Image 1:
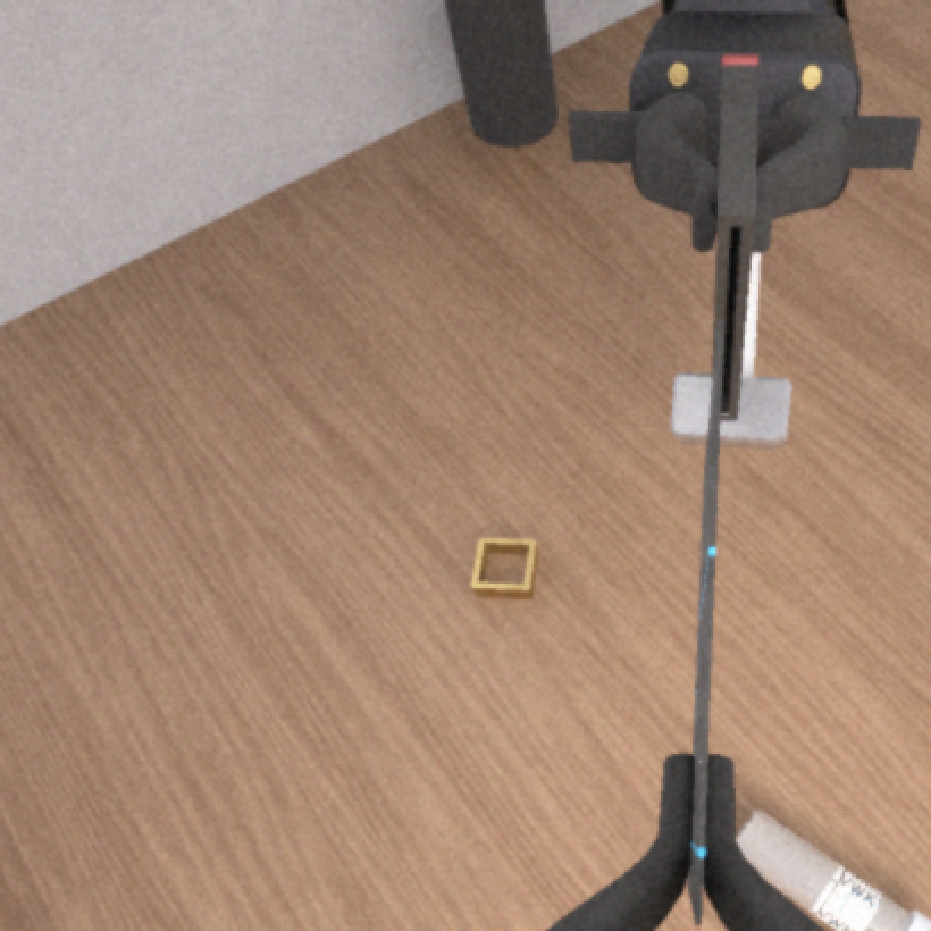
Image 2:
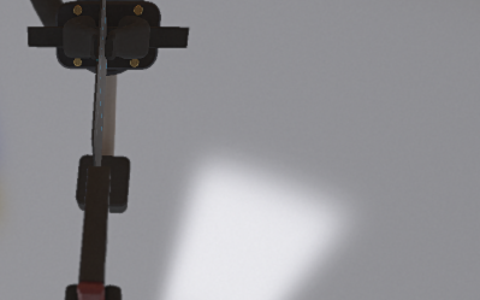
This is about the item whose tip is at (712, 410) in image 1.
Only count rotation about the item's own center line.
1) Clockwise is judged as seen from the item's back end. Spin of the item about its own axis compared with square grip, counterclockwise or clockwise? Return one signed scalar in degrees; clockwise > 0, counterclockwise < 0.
2
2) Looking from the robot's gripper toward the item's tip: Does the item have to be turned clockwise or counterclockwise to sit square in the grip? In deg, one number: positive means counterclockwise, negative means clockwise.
2
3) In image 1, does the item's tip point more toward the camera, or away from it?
away
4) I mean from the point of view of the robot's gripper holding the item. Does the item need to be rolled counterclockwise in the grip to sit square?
yes
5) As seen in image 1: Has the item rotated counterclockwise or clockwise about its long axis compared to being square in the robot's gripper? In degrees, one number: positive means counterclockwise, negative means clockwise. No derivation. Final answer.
-2
